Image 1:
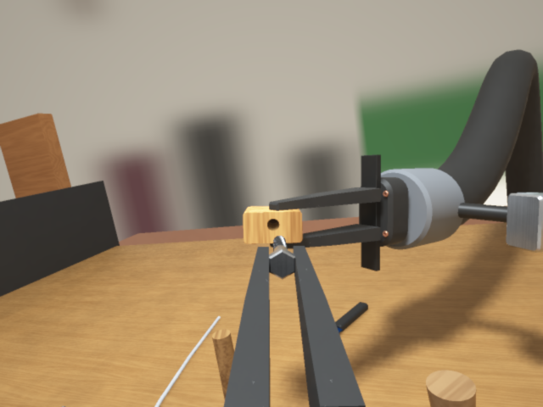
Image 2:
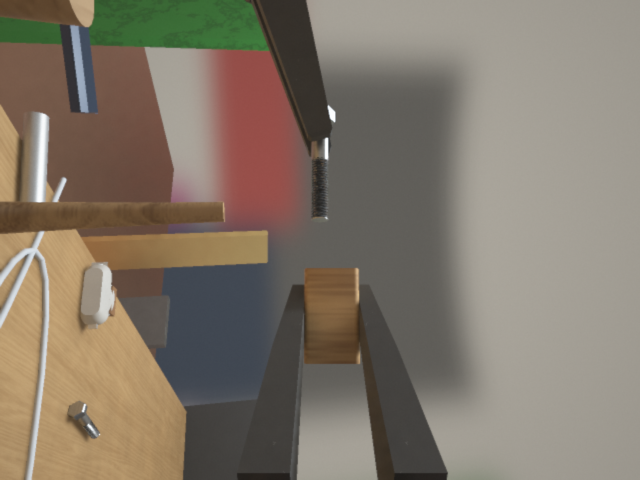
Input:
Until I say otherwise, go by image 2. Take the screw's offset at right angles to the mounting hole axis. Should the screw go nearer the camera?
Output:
No
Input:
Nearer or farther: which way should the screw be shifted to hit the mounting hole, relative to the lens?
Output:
Farther
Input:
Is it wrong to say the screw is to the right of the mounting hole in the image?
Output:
Yes
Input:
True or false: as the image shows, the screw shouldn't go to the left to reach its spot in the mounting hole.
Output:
True
